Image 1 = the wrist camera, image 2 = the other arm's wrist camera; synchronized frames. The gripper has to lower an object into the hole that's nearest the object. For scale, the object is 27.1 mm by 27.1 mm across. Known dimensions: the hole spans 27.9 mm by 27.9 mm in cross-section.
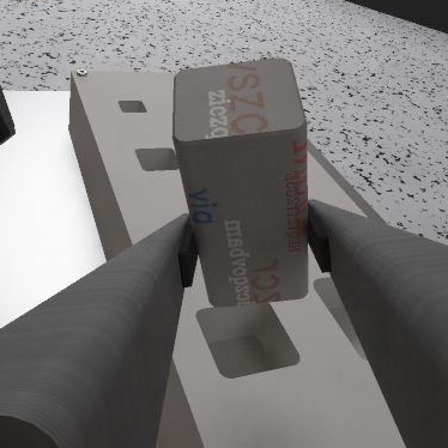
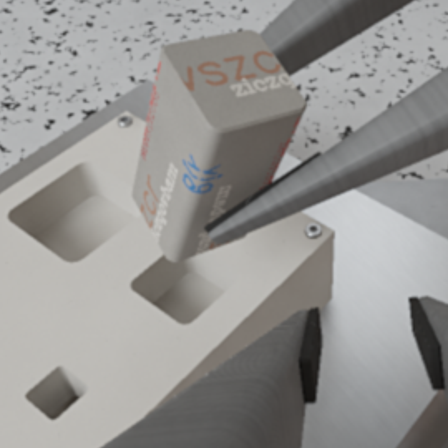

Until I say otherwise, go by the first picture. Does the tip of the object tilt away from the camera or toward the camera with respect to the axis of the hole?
away
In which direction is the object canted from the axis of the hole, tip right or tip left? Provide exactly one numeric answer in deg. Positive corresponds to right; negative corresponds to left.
13
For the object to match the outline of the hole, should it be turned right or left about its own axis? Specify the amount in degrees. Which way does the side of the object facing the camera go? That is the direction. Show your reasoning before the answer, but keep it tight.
Across its tip, its midline runs from (209, 268) to (300, 258)
Matched to the hole, that would run from (212, 279) to (295, 247)
So it's rolled about 18° left
Final answer: right, 18°
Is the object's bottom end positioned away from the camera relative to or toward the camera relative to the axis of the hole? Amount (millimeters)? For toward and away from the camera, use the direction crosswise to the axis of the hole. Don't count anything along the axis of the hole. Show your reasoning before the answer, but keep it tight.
The first picture: tip at (254, 263), hole at (246, 335)
The second picture: tip at (190, 214), hole at (185, 280)
Let g be the gap along the axis, d the offset away from the first picture's camera, and s the offset to the right in the first picture
s ≈ -3.7 mm
In the first picture it looks 19.4 mm out along the axis: 0.68 g + 0.73 d + 0.01 s = 19.4
In the second picture it looks 5.4 mm across the axis (right is positive): -1.0 d - 0.01 s = 5.4
Solving: g = 34.3 mm, d = -5.4 mm
Final answer: toward, 5.4 mm
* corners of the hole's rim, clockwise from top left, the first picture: (192, 310), (267, 298), (304, 363), (222, 380)
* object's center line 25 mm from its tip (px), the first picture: (247, 203)
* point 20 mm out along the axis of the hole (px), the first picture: (260, 291)
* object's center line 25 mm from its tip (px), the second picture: (207, 163)
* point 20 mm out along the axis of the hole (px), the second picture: (177, 240)
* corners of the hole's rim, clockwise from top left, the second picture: (125, 285), (185, 236), (244, 274), (185, 328)
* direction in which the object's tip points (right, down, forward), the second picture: [-0.33, 0.51, 0.79]
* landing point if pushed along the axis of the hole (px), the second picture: (203, 284)
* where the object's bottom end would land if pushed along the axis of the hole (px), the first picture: (232, 344)
